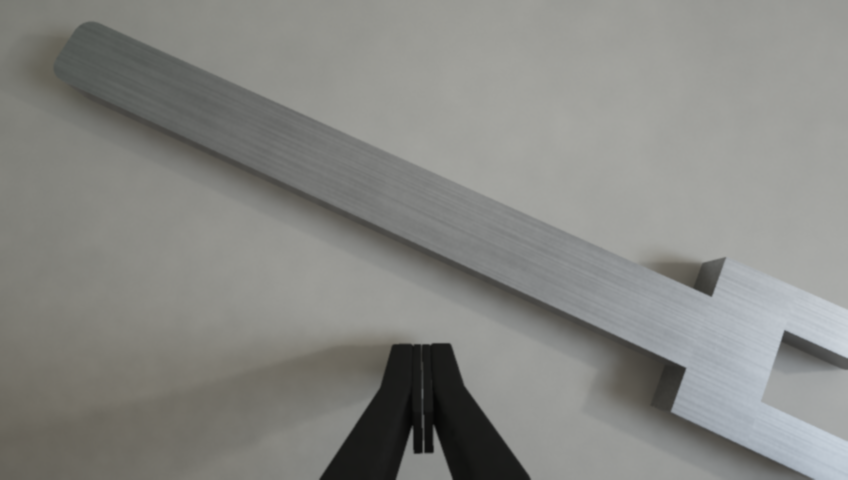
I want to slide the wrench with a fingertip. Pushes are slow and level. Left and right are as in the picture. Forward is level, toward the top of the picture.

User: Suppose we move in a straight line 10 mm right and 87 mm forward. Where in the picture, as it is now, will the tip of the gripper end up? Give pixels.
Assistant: [451, 100]

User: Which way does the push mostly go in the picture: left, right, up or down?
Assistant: up

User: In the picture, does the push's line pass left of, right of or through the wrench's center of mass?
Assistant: Left of it

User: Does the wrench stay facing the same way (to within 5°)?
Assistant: No.
